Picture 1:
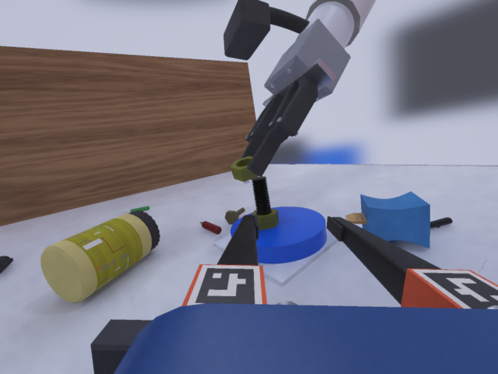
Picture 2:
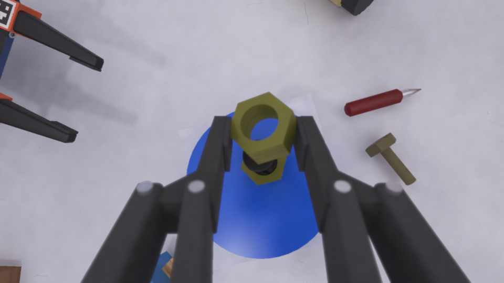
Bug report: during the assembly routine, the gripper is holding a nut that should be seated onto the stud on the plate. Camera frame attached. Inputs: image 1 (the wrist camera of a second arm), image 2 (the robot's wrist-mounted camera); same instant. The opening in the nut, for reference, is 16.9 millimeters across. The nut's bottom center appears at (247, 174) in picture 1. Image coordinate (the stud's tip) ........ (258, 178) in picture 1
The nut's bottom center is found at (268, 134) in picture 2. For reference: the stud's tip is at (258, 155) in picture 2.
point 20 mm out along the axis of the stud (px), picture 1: (255, 158)
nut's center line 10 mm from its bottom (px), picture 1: (245, 165)
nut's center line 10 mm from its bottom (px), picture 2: (261, 125)
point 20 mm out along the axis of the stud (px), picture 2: (253, 150)
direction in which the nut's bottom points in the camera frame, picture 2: [0.33, 0.37, 0.87]
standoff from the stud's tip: 5.3 mm
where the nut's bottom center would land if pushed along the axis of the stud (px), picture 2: (268, 136)
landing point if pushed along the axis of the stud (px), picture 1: (248, 179)

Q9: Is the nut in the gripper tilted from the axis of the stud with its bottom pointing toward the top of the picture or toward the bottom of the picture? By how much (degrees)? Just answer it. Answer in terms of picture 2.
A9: down, 13°

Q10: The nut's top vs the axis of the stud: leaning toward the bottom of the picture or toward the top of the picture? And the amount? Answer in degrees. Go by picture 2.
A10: up, 13°

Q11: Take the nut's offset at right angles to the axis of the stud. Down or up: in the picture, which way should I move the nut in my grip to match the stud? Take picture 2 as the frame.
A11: down

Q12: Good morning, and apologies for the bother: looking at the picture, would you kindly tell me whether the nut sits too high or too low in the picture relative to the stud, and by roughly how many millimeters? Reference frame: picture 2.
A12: Too high, by 9.1 mm

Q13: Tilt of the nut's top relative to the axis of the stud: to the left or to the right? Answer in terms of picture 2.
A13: left

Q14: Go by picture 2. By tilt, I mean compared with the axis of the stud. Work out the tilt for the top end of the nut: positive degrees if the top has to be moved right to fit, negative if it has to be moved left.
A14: +13°

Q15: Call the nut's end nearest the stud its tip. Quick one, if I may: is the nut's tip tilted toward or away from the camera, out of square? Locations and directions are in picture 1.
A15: Away

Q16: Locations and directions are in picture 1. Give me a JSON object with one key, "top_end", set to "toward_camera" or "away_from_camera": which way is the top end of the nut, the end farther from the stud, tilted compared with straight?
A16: {"top_end": "toward_camera"}
